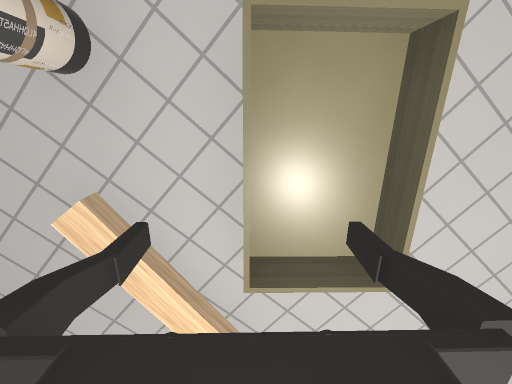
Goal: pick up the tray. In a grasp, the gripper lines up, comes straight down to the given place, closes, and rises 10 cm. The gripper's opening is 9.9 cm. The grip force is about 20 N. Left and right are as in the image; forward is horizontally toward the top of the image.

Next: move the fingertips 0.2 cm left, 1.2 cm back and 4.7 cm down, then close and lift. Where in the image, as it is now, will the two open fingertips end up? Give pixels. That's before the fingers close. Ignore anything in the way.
(175, 216) and (317, 216)

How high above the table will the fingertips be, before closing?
2.0 cm

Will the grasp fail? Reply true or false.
false

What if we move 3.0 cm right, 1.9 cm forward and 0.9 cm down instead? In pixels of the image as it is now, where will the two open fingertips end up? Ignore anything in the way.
(210, 191) and (402, 190)

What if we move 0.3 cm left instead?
(142, 233) and (340, 232)

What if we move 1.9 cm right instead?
(188, 233) and (384, 232)

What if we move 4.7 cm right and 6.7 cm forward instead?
(242, 87) and (476, 90)

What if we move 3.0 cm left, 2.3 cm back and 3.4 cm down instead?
(127, 241) and (278, 240)

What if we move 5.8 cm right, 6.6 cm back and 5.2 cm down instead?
(260, 276) and (384, 275)

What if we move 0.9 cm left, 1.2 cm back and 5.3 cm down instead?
(167, 213) and (305, 212)
